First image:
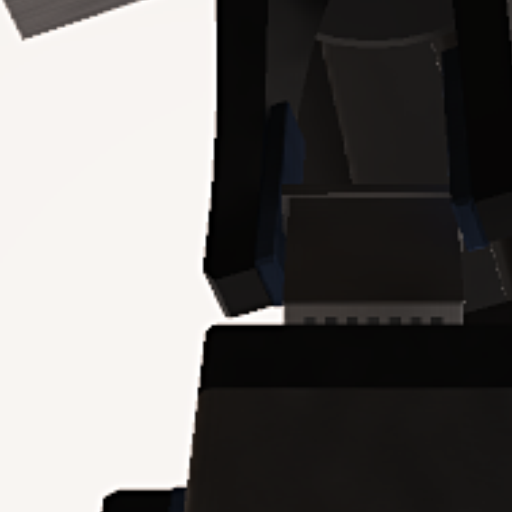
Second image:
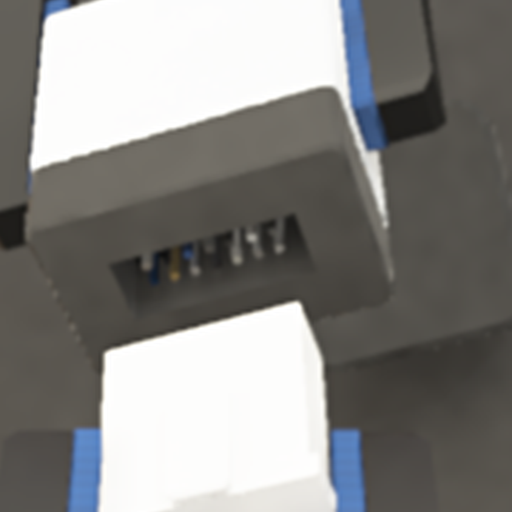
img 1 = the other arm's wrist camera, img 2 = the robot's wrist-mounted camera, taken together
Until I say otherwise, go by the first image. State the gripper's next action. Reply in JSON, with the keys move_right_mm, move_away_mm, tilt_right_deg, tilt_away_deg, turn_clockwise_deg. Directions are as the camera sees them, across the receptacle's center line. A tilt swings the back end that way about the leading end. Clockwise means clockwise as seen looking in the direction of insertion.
{"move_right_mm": 0.0, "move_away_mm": 0.0, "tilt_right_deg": 0, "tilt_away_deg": 0, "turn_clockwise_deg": 0}
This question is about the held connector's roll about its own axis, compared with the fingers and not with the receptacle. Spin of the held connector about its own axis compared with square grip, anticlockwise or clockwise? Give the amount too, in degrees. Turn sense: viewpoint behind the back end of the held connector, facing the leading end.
anticlockwise, 18.9°
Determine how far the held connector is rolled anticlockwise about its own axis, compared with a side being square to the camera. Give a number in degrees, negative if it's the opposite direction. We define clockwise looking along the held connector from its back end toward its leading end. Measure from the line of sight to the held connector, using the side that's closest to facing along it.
0.1
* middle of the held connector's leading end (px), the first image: [373, 330]
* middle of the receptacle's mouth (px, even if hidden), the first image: [373, 406]
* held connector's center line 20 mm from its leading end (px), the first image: [372, 215]
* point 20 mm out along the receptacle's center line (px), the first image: [373, 278]
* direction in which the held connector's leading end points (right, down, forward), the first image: [0.00, 0.67, -0.74]
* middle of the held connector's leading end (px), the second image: [213, 353]
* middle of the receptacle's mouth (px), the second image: [213, 268]
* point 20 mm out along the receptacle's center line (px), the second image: [215, 423]
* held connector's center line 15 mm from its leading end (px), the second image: [215, 479]
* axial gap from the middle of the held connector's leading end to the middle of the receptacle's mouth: 11 mm
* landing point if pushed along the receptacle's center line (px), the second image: [212, 268]
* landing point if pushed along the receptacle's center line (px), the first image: [373, 406]
